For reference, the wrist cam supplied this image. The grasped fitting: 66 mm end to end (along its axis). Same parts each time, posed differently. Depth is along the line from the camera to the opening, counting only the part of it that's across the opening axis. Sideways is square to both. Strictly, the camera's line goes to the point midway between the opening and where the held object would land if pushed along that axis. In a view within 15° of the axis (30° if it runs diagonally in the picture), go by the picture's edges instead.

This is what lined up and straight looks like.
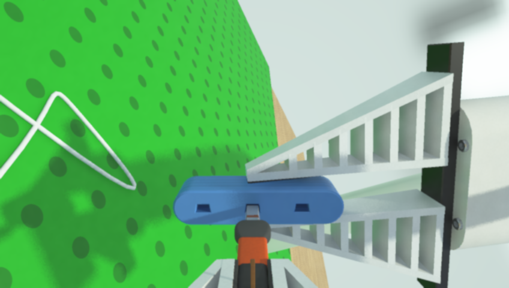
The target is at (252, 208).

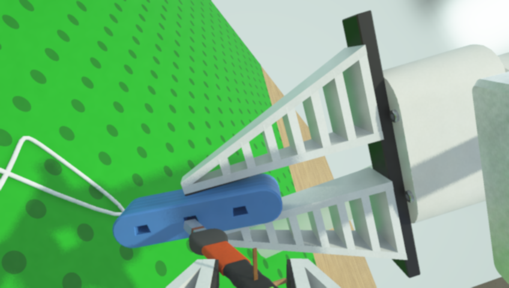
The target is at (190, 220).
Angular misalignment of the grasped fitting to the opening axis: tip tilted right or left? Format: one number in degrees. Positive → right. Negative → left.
-24
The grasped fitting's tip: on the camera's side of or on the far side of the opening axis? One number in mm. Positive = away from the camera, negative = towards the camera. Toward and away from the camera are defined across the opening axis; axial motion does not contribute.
0.0
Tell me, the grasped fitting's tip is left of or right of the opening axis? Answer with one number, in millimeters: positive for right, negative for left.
0.0
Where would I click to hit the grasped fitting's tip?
(189, 223)
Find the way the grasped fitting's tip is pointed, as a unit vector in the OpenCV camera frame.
[-0.48, -0.11, 0.87]

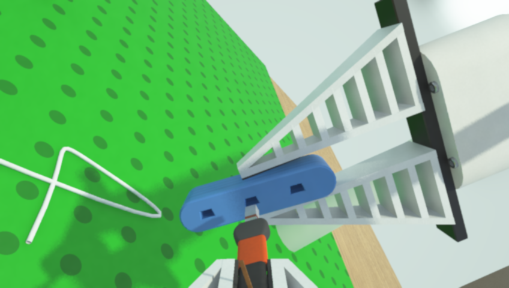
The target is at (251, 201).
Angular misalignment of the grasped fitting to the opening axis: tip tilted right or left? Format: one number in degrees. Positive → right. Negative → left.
0
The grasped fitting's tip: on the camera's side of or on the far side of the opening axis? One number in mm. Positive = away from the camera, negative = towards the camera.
-0.3
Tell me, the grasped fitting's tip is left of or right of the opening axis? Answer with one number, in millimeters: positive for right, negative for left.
-0.1
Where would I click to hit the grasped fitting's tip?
(251, 208)
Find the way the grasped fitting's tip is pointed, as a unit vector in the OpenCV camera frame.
[-0.02, -0.23, 0.97]

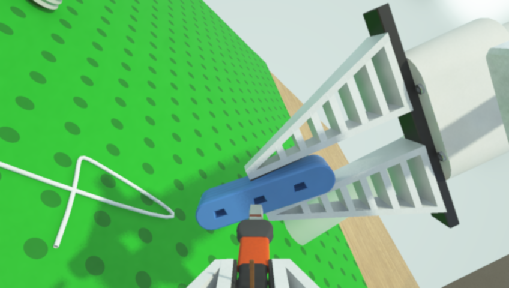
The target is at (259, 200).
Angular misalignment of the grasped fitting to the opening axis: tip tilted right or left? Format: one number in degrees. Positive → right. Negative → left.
+2
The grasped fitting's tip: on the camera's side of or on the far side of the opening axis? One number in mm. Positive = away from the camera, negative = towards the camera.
-6.6
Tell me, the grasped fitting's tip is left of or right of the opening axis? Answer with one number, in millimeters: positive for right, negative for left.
-1.6
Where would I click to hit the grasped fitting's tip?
(256, 207)
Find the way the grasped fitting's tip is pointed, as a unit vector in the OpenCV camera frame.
[0.02, -0.24, 0.97]
